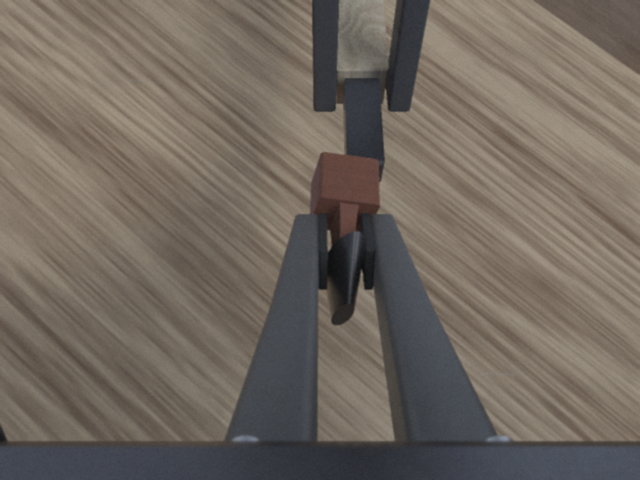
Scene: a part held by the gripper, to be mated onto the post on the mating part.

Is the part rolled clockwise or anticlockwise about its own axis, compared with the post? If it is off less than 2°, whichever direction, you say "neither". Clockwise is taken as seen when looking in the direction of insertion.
Clockwise

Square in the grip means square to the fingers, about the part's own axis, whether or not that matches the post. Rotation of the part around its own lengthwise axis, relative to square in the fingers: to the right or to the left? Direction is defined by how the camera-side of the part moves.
Right

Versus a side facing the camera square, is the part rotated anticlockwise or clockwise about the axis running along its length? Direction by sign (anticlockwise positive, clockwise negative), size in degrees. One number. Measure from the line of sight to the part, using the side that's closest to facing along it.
-13

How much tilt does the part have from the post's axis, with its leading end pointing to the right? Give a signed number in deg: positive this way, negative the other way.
1

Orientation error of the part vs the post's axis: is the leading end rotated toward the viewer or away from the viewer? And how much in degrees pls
Away, 2°

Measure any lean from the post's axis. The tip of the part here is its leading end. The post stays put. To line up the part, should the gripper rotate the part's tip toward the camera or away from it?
Rotate the tip 2° toward the camera.

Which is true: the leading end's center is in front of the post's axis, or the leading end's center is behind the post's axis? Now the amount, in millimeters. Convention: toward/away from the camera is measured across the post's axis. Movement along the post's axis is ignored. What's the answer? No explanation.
In front, 2.3 mm

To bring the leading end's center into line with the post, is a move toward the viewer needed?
No
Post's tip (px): (364, 173)
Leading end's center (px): (343, 172)
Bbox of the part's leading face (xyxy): [310, 150, 379, 191]
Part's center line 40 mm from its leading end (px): (342, 289)
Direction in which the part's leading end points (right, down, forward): [0.03, -0.88, 0.48]

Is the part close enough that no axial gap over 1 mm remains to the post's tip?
Yes
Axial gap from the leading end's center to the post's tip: 0.6 mm
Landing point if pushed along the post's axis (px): (343, 170)
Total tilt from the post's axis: 2°
